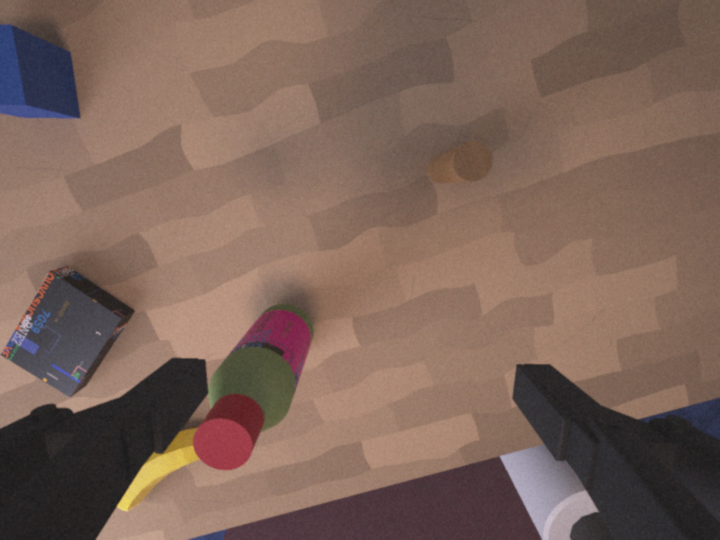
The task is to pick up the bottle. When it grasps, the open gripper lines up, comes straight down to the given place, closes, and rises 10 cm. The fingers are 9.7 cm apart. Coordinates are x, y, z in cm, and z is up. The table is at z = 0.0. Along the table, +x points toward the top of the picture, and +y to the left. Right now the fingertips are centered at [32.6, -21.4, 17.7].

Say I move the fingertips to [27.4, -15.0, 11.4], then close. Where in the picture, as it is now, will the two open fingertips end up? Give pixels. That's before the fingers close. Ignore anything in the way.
[147, 404] and [332, 407]

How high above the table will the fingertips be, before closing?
11.4 cm

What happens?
It's held firmly, and lifts cleanly.
